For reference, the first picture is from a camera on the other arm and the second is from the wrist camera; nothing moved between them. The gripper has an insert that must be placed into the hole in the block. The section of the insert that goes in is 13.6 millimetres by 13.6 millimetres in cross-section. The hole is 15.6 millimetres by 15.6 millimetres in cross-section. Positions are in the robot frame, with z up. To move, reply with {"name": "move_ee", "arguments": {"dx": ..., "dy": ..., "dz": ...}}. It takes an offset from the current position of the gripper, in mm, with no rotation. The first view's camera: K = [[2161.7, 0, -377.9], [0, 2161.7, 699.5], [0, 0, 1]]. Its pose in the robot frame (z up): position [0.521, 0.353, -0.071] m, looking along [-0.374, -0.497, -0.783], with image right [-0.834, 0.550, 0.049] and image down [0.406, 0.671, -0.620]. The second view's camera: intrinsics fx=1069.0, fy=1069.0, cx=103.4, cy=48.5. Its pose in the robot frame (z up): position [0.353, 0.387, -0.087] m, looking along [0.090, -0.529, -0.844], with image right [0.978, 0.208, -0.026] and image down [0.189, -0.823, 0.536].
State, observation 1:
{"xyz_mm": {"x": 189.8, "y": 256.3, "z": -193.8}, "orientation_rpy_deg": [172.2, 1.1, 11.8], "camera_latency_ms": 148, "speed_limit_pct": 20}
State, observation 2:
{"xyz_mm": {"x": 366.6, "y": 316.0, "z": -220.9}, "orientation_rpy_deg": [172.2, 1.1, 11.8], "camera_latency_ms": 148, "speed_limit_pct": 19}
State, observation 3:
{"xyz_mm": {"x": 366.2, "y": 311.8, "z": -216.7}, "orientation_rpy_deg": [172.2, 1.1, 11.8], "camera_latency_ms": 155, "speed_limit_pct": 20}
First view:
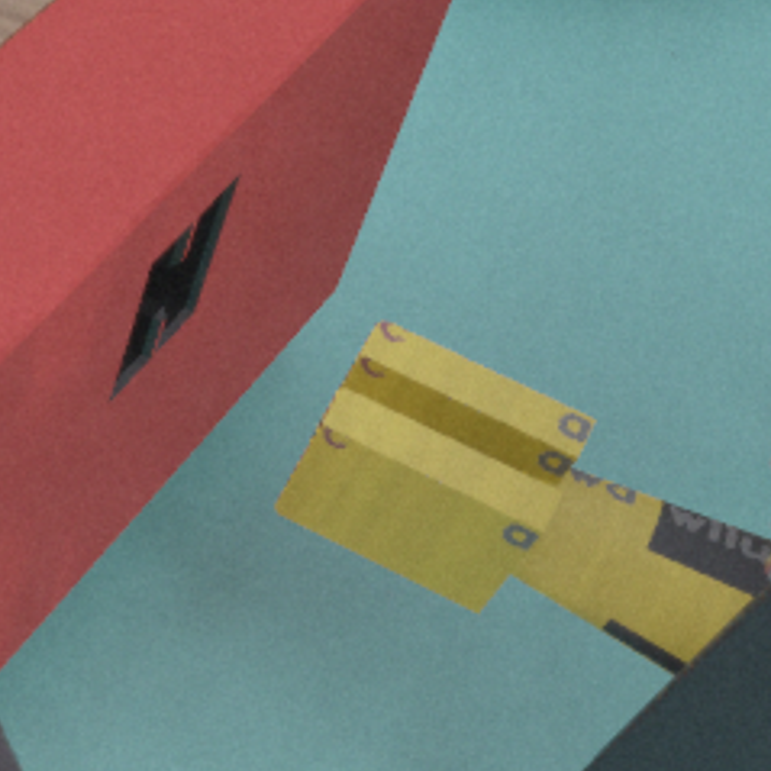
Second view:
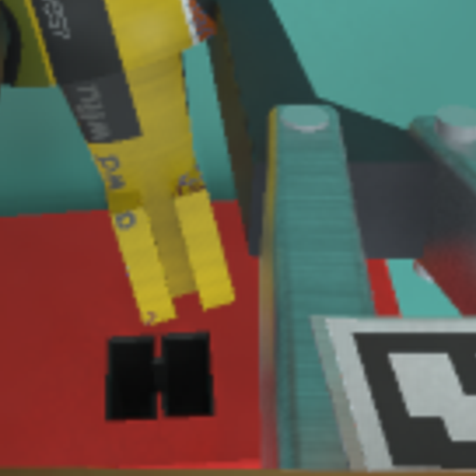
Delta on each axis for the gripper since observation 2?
{"x": -0.4, "y": -4.2, "z": 4.2}

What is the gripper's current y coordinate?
311.8

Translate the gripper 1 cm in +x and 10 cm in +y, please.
{"name": "move_ee", "arguments": {"dx": 10.0, "dy": 100.0, "dz": 0.0}}
